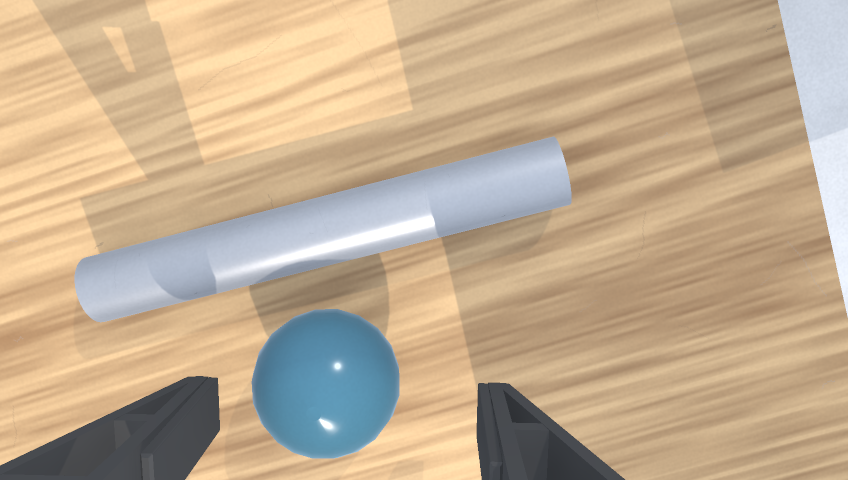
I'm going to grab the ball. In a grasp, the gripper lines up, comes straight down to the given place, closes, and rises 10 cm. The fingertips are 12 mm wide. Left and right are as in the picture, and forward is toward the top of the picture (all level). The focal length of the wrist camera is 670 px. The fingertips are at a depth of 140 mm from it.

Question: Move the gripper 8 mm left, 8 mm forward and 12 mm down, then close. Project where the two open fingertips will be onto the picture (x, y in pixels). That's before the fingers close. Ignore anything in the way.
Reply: [197, 346] and [437, 351]

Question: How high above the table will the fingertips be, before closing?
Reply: 19 mm

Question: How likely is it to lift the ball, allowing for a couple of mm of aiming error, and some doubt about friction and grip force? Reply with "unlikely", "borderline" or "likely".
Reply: likely

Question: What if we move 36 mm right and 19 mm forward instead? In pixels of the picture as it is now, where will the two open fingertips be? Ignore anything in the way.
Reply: [391, 317] and [657, 323]
